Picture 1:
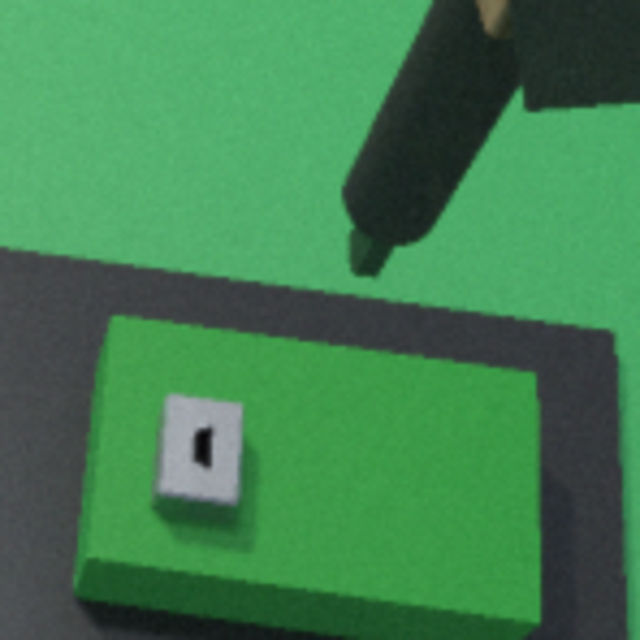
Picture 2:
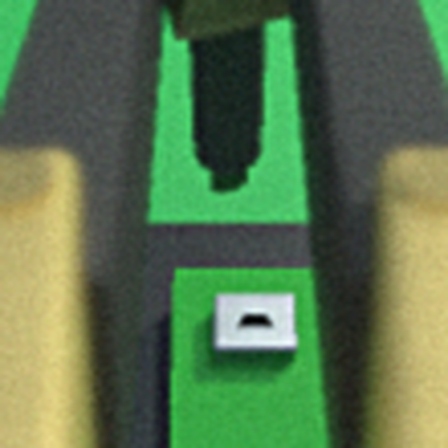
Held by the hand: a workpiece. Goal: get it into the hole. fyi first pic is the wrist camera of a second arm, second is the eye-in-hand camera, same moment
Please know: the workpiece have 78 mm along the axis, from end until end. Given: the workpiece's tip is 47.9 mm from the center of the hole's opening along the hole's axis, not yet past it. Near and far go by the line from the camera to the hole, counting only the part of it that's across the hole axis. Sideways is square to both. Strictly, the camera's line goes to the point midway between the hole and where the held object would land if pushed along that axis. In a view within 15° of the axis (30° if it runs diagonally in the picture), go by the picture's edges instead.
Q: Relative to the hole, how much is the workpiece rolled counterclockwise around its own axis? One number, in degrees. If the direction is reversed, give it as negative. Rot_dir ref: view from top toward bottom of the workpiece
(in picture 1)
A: 14
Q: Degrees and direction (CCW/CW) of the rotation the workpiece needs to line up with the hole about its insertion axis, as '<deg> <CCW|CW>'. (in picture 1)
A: 14 CW
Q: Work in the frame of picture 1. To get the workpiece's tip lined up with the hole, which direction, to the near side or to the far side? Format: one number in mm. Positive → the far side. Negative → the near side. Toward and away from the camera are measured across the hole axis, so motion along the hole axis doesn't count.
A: 2
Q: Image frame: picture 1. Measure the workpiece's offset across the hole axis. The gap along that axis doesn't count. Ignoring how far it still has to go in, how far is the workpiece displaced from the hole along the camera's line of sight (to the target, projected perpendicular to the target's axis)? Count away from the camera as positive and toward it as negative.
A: -2 mm
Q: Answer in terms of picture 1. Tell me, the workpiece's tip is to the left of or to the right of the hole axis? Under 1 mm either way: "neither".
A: right
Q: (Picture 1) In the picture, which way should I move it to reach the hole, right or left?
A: left
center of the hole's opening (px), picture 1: [202, 447]
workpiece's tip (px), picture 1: [353, 267]
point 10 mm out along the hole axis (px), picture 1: [220, 408]
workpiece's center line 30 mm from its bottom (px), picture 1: [475, 45]
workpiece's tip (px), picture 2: [228, 190]
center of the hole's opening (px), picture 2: [255, 320]
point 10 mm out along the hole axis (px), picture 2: [256, 293]
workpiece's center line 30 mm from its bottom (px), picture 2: [227, 50]
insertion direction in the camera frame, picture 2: [0.02, 0.62, 0.79]
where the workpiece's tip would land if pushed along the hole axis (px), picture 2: [228, 344]
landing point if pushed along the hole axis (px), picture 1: [234, 485]
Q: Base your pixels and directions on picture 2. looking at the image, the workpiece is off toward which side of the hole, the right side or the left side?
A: the left side
